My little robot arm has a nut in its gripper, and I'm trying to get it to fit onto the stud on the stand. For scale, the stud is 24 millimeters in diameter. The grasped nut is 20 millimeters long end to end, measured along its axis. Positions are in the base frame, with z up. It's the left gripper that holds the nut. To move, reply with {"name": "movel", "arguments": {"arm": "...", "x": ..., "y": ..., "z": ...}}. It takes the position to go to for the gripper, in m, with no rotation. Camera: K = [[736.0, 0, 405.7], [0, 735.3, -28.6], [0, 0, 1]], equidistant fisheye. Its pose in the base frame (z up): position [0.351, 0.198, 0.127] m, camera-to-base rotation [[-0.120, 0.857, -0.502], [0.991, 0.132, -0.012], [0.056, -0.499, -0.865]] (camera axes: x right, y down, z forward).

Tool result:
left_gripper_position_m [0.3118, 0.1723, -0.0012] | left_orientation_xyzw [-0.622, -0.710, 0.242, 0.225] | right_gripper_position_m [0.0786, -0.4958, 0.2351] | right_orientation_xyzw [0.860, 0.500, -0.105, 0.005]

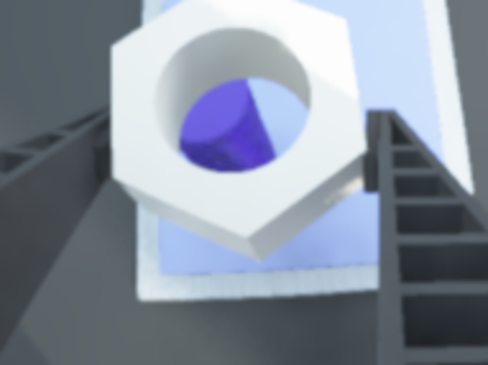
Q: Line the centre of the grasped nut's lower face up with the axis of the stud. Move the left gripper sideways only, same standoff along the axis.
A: {"name": "movel", "arguments": {"arm": "left", "x": 0.2946, "y": 0.1529, "z": -0.0012}}
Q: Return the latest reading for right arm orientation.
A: [0.860, 0.500, -0.105, 0.005]
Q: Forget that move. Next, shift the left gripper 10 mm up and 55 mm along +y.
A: {"name": "movel", "arguments": {"arm": "left", "x": 0.3118, "y": 0.2273, "z": 0.0088}}
